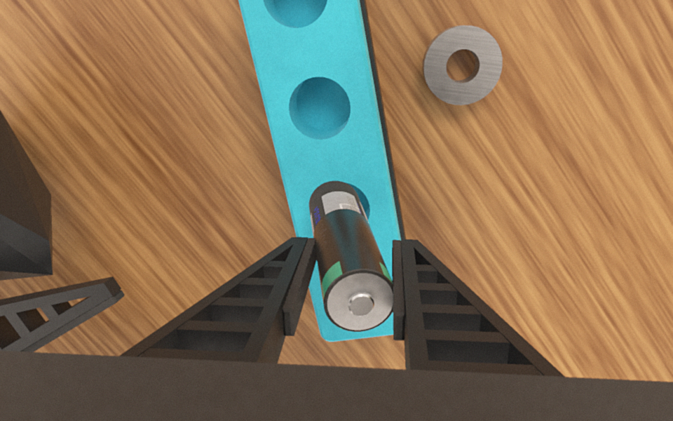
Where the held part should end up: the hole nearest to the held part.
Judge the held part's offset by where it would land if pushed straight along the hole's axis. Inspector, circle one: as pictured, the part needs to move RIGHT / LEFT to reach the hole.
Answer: Right

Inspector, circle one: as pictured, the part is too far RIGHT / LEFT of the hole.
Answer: Left

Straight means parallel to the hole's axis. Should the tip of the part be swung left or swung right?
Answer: It should be swung right.

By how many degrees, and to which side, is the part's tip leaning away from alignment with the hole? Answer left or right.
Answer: 12 degrees, left

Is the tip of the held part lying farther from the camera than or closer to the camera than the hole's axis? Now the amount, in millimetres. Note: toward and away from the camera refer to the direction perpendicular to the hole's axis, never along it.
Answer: 3.0 mm closer

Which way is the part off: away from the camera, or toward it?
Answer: toward
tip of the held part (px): (333, 203)
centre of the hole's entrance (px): (340, 210)
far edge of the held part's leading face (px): (327, 226)
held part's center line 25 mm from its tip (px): (344, 243)
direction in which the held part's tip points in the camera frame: [-0.10, -0.39, 0.92]
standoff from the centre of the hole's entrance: 4.8 mm
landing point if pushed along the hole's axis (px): (335, 198)
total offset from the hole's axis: 3.9 mm
